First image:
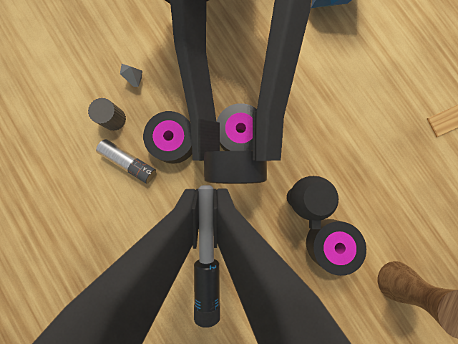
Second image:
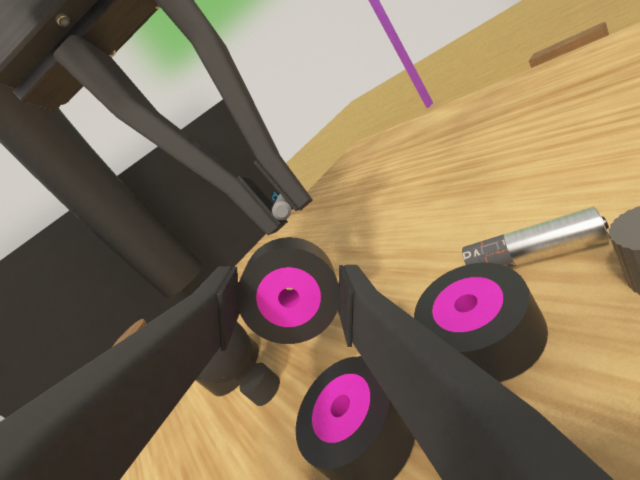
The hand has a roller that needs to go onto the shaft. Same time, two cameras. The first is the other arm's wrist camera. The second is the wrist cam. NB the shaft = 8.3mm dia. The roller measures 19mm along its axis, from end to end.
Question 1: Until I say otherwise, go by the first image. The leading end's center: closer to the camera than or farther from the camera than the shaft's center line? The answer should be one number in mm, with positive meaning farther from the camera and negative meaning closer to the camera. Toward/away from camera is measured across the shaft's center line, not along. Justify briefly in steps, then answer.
Leading end at [235, 180], shaft at [205, 185]
Gap along the axis ≈ 0.2 mm
Pushed straight on, it lands at [235, 181]
Its miss has a component of 4.4 px farther from the camera
Scale that way ≈ 0.17 px/mm
Offset = 4.4 / 0.17 = 25.9 mm
Answer: +25.9
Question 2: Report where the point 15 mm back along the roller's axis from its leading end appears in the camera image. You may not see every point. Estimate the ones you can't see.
[235, 158]
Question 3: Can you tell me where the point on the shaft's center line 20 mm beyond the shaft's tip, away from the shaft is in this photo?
[205, 149]
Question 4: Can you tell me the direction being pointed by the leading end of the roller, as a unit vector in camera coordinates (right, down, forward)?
[0.00, 1.00, 0.05]
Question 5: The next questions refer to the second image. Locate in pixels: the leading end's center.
[289, 280]
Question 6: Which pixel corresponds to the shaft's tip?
[281, 211]
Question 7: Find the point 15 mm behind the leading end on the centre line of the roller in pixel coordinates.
[289, 294]
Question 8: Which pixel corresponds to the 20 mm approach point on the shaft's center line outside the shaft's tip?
[279, 219]
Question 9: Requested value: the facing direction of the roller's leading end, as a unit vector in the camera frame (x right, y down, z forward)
[-0.07, -0.24, 0.97]
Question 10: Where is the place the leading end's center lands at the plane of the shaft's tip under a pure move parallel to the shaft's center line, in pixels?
[289, 280]
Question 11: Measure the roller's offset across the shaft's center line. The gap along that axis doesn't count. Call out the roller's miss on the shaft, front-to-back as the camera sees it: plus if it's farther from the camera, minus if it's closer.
+30.8 mm
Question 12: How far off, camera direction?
30.8 mm too far from the camera.
